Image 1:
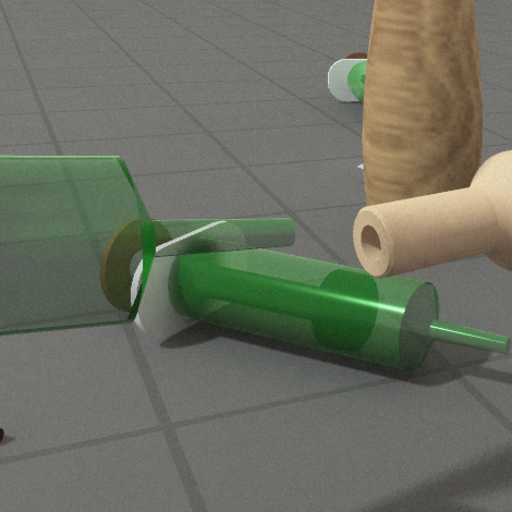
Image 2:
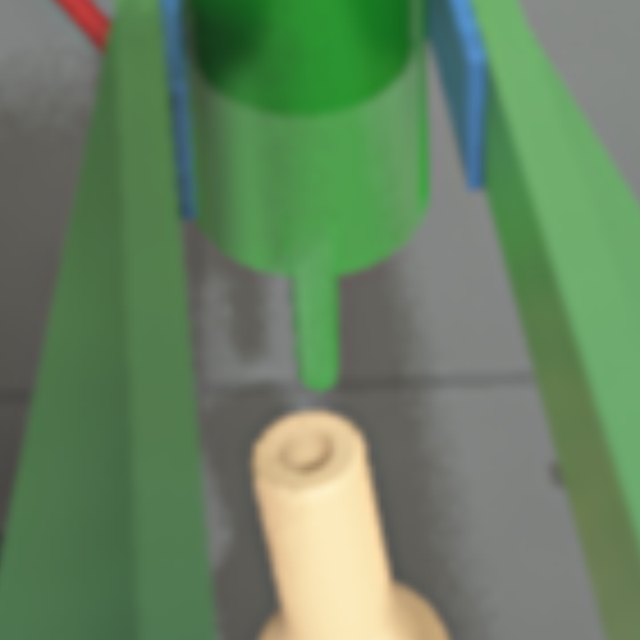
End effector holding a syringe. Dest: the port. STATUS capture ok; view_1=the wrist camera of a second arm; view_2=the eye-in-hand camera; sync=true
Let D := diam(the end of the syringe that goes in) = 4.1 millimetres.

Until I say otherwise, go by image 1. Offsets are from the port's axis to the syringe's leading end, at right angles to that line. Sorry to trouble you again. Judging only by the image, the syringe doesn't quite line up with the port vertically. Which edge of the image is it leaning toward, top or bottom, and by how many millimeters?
Top, 3.3 mm
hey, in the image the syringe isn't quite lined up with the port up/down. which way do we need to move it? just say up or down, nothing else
down
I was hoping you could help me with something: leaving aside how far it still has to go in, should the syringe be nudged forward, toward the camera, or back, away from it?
forward
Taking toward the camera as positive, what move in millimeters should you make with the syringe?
1.1 mm
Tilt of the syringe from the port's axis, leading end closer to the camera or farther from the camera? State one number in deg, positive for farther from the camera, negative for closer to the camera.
-4
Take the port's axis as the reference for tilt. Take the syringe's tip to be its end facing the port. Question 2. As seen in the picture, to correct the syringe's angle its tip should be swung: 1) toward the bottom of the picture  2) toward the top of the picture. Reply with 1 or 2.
2
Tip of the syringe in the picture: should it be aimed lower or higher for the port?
higher
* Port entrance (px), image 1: (370, 243)
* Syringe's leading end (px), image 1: (290, 232)
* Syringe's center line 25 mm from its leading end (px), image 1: (57, 243)
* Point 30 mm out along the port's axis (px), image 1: (124, 296)
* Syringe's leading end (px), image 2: (317, 373)
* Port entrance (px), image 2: (306, 451)
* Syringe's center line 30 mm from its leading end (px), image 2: (304, 68)
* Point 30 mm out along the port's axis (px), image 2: (242, 143)
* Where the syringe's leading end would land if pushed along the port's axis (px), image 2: (337, 469)
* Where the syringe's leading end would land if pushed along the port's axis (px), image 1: (360, 218)
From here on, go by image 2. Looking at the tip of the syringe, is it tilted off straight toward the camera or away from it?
Away
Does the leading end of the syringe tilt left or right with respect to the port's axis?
Left
